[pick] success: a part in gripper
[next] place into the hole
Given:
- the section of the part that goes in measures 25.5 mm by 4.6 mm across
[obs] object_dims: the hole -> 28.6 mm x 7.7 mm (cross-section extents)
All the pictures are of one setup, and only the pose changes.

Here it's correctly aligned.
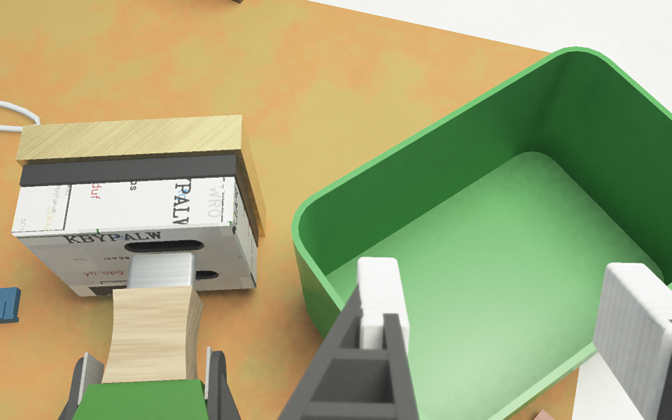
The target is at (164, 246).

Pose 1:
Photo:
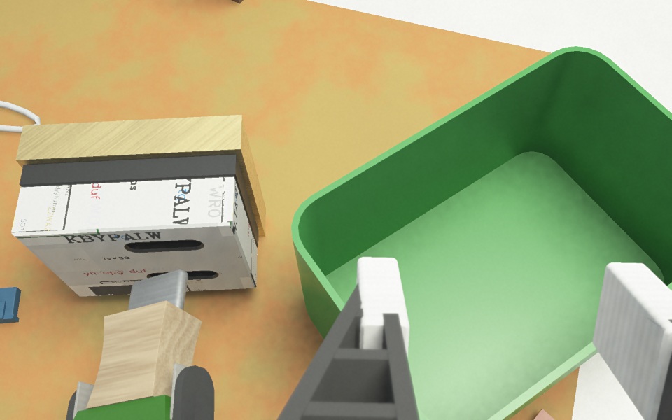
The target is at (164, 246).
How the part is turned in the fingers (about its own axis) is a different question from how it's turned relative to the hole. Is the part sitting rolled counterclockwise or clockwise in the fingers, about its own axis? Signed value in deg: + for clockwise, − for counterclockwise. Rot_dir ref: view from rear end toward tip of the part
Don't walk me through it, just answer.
0

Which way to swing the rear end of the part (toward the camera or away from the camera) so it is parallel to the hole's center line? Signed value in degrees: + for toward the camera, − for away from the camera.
-5

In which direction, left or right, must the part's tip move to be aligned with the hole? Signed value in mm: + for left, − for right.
-1

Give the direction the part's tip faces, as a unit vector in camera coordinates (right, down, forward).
[-0.01, -0.84, 0.55]

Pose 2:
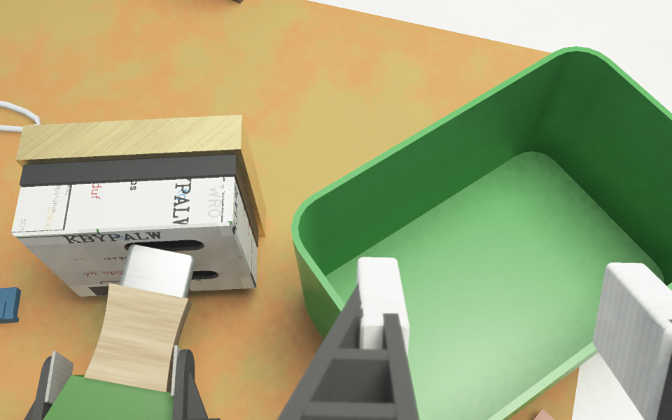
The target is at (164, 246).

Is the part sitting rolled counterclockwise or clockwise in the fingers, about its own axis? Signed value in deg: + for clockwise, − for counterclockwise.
+9

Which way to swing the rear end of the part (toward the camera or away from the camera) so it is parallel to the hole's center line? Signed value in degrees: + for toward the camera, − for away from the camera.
+15

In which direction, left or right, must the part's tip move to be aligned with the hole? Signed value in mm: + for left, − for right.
0

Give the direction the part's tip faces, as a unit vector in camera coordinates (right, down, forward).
[0.18, -0.95, 0.26]

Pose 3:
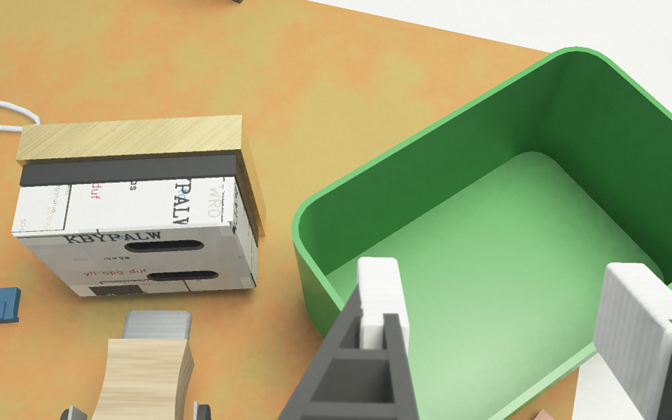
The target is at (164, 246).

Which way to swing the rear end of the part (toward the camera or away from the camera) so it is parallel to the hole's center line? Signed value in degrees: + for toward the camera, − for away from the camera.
-11

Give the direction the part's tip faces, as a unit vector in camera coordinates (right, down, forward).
[-0.01, -0.77, 0.64]

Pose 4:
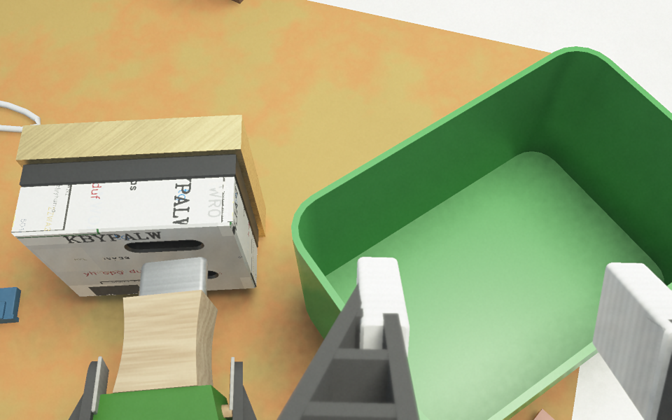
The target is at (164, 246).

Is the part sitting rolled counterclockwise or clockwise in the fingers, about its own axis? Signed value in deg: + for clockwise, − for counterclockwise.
-16

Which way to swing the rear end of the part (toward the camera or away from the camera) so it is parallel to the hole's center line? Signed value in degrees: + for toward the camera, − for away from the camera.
-2

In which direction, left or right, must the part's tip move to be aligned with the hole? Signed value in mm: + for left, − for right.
+4

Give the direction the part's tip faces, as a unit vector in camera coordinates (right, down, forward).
[-0.05, -0.87, 0.49]

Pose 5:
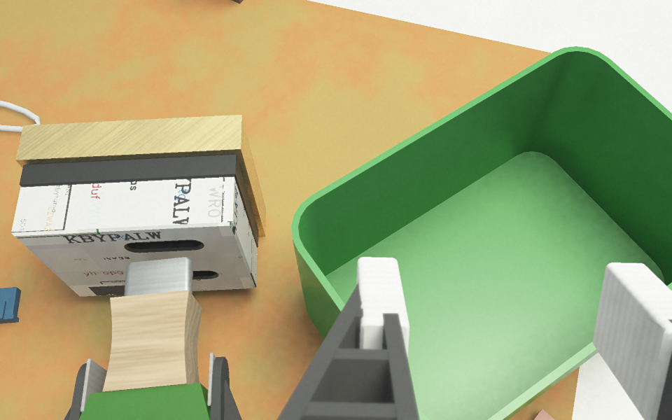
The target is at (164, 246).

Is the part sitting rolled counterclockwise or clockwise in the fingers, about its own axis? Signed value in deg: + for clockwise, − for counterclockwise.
-2

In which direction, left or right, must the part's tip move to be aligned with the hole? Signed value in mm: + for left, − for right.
-1

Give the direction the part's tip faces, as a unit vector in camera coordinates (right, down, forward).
[-0.08, -0.88, 0.46]

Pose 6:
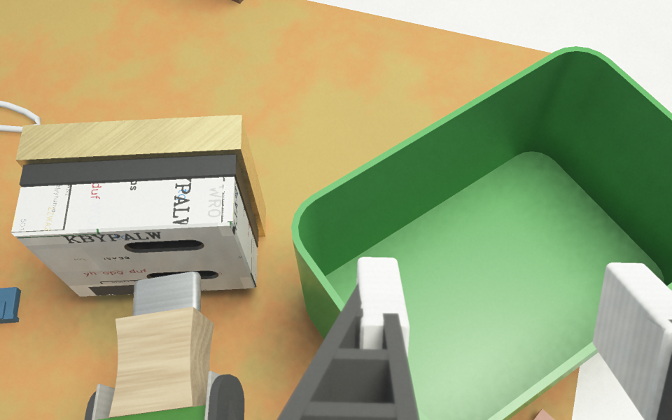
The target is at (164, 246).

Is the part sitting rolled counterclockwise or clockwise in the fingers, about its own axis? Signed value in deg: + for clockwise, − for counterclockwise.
+12

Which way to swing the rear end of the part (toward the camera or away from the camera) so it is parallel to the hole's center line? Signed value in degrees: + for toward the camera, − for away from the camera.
-1

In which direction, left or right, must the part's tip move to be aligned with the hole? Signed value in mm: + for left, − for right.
+2

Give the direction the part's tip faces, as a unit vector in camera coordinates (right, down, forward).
[-0.09, -0.88, 0.46]
